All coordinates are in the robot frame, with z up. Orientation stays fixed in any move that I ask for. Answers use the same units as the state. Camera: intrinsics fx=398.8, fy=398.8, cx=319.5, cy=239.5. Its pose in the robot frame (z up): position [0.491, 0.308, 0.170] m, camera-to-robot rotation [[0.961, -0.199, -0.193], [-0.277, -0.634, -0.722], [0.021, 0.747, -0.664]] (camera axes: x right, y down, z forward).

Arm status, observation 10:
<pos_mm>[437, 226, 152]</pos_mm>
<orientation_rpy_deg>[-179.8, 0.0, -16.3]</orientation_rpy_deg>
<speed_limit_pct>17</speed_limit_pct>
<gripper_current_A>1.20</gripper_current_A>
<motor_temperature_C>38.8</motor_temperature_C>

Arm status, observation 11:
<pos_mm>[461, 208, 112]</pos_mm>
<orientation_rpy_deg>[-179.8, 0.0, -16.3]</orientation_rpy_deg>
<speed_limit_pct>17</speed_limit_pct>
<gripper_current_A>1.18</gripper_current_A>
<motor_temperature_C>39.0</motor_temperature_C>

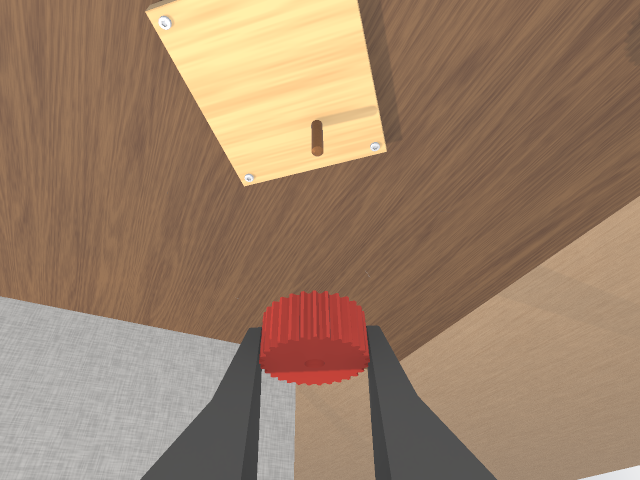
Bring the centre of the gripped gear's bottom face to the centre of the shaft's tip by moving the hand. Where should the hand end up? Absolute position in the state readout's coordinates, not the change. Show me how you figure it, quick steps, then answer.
Now at [461, 208, 112]
Move by [2, -2, -84]
x: 461 + 2 = 463
y: 208 - 2 = 206
z: 112 - 84 = 28
=> [463, 206, 28]
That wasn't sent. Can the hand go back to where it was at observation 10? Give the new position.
[437, 226, 152]
